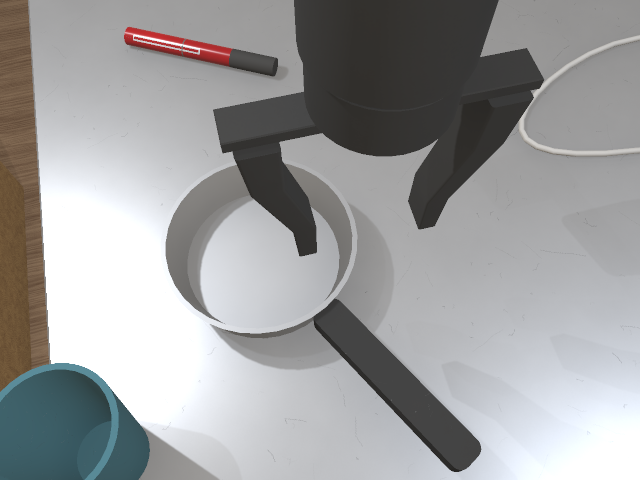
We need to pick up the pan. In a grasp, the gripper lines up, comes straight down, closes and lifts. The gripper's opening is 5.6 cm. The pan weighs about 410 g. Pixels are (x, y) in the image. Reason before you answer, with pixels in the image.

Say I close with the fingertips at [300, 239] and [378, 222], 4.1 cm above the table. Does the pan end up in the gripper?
Way in: clear.
Between the pads: nothing. They close 0.5 cm short of it.
Answer: No.
